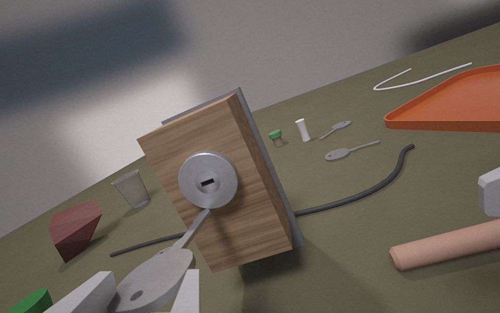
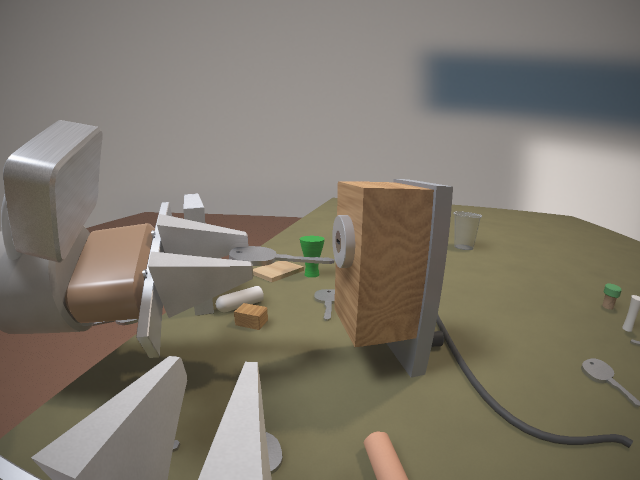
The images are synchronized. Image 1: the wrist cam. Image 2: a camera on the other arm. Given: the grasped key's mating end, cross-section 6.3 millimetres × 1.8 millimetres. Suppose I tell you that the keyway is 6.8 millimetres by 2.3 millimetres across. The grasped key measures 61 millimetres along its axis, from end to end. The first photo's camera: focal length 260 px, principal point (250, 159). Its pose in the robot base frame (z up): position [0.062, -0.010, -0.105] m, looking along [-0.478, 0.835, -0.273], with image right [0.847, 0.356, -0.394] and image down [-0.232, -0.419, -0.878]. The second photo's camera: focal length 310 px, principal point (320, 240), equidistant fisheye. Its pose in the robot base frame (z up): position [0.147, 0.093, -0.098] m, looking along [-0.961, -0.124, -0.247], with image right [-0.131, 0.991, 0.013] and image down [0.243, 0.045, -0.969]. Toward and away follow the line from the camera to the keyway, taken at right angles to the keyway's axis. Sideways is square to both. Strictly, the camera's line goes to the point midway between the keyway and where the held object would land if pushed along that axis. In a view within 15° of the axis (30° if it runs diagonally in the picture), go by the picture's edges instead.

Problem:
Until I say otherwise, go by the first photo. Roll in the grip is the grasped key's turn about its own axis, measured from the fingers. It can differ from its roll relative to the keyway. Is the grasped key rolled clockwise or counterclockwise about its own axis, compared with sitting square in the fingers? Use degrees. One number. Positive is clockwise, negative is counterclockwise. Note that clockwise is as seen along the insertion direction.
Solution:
-22
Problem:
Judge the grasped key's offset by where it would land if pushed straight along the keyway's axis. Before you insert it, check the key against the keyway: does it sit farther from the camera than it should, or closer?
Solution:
Farther
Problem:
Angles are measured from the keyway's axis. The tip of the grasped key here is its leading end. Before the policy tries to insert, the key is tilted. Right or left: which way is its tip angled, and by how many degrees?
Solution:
Right, 8 degrees
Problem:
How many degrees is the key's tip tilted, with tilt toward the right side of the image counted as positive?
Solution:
8°
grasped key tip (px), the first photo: (207, 210)
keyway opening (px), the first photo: (207, 182)
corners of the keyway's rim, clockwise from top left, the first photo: (200, 182), (212, 177), (214, 182), (202, 186)
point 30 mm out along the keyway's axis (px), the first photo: (189, 215)
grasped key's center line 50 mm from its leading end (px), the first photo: (148, 286)
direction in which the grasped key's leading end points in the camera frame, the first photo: [0.22, -0.30, 0.93]
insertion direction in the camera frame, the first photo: [0.07, -0.32, 0.94]
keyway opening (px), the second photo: (338, 241)
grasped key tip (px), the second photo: (334, 261)
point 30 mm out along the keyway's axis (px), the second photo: (283, 243)
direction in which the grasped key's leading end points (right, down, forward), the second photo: [0.99, 0.07, 0.08]
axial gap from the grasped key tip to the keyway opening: 0.3 mm
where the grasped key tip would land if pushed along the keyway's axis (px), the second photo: (334, 261)
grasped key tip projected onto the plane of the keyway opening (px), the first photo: (207, 210)
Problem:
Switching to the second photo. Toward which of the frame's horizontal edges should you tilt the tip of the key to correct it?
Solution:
Toward the top edge
